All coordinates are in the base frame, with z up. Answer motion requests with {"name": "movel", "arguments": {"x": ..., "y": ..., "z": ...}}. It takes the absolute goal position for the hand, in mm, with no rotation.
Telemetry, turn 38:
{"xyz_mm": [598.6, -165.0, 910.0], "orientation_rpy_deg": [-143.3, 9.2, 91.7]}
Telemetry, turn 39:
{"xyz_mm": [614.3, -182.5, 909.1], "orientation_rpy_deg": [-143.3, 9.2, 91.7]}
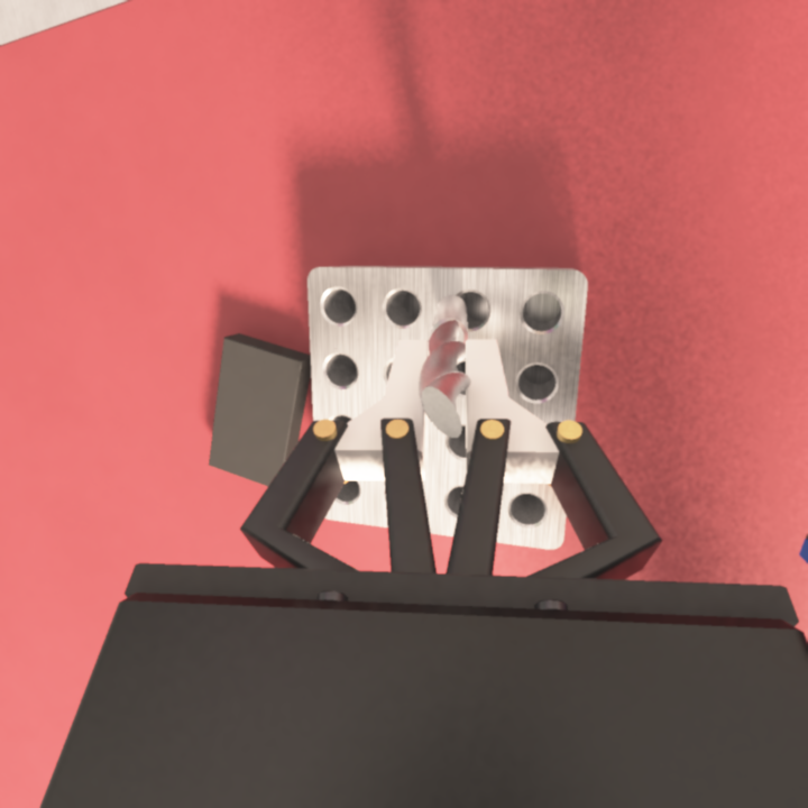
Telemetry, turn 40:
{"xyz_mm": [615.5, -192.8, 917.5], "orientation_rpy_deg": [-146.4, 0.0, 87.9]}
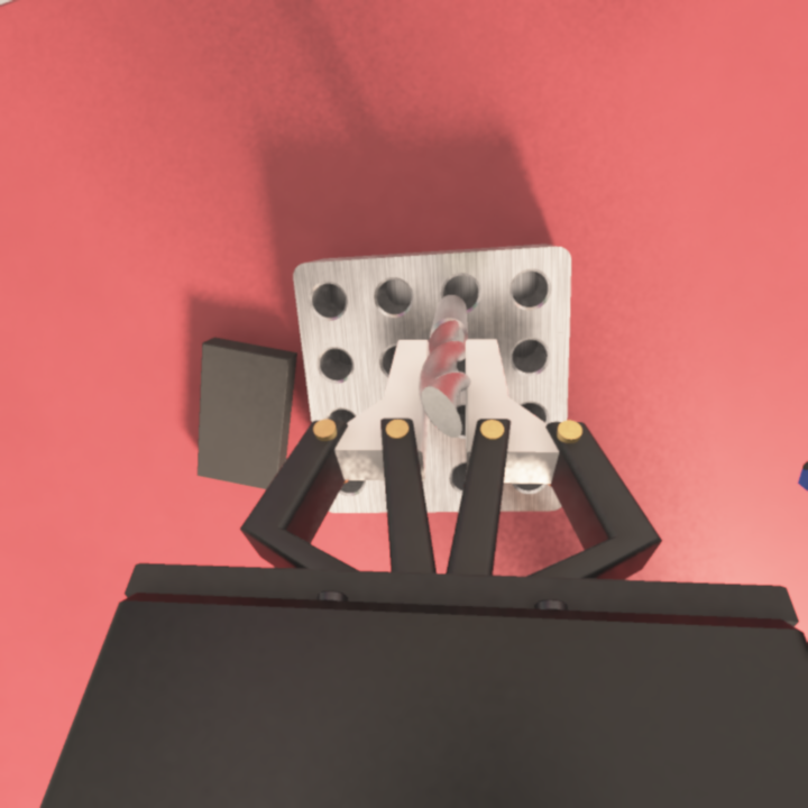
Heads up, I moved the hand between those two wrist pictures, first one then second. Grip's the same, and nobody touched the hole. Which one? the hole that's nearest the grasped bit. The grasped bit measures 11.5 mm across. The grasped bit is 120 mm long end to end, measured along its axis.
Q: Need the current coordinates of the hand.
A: [615.5, -192.8, 917.5]
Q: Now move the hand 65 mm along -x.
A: {"name": "movel", "arguments": {"x": 550.5, "y": -192.8, "z": 917.5}}
